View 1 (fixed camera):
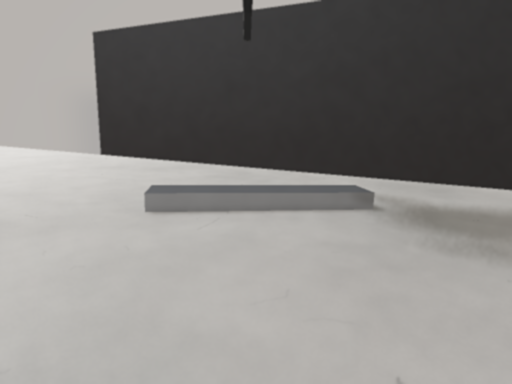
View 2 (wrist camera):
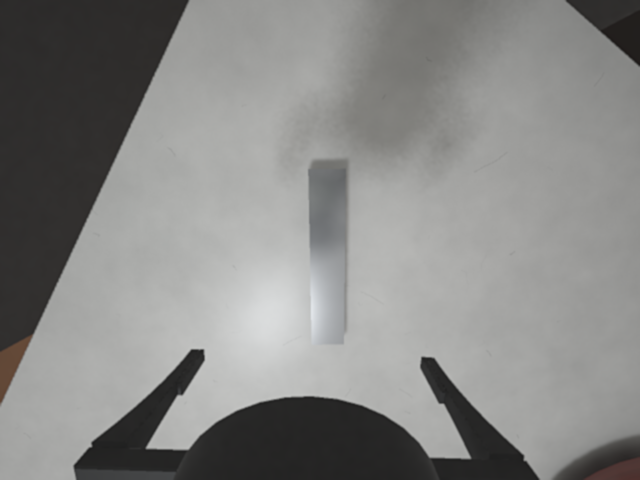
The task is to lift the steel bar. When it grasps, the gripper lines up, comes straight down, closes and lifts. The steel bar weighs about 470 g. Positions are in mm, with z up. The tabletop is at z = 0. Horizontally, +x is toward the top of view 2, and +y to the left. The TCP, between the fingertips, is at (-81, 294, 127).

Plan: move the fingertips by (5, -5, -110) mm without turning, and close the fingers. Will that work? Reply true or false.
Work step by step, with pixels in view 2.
Open fingertips: (264, 266) and (379, 270)
Their height above the table: 17 mm
Way in: clear.
Between the pads: nothing. They close 4 mm short of it.
Answer: false

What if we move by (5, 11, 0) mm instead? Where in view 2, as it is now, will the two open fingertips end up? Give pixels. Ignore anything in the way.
(180, 343) and (397, 351)

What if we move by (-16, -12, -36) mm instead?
(252, 339) and (416, 345)

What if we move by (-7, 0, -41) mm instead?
(234, 321) and (395, 327)

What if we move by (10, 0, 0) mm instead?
(202, 334) and (422, 341)

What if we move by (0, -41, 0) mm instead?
(293, 354) and (508, 361)

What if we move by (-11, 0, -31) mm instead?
(228, 336) and (399, 342)

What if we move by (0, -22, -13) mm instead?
(258, 337) and (452, 344)
